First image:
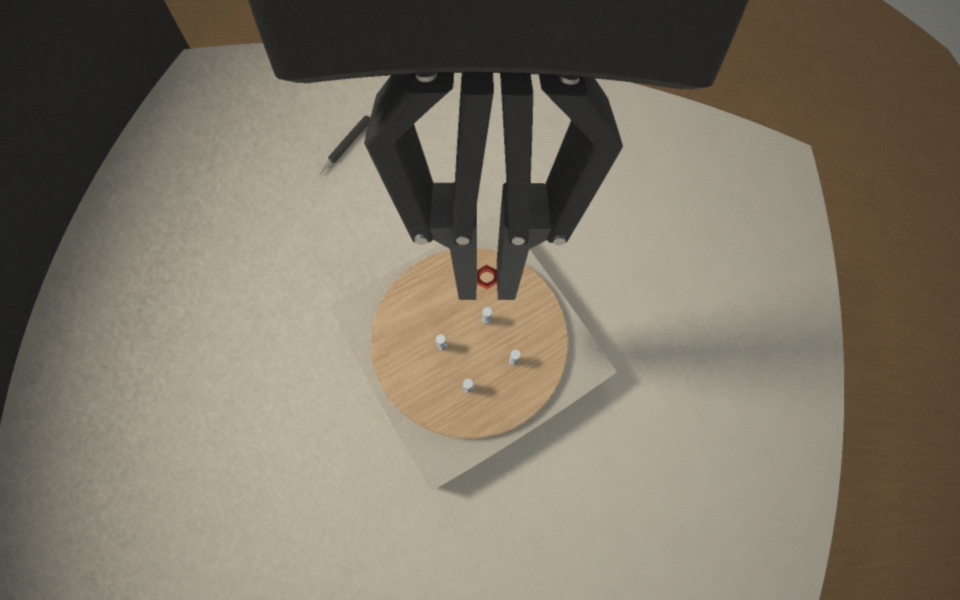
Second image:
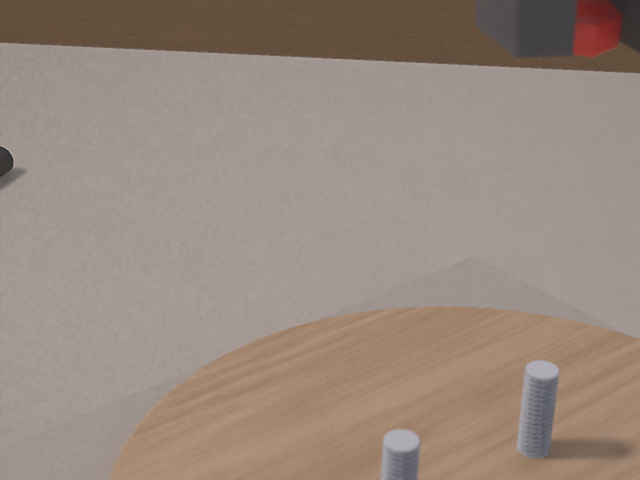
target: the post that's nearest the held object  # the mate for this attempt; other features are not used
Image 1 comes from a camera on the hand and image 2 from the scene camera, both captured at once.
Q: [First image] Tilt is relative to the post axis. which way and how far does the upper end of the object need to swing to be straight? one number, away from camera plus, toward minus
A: +7°
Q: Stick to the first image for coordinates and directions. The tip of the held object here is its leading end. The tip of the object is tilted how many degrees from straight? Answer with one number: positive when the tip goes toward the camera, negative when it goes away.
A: -7°
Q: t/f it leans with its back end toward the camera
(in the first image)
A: true
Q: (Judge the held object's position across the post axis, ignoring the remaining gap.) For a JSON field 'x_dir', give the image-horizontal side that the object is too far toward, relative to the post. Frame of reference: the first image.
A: left
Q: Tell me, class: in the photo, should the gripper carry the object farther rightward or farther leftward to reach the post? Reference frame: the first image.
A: It should carry it farther rightward.
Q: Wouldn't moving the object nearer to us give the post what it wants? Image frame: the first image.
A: No
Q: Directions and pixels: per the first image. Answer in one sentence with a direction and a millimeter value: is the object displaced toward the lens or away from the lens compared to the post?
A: It is displaced 4.1 mm toward the lens.
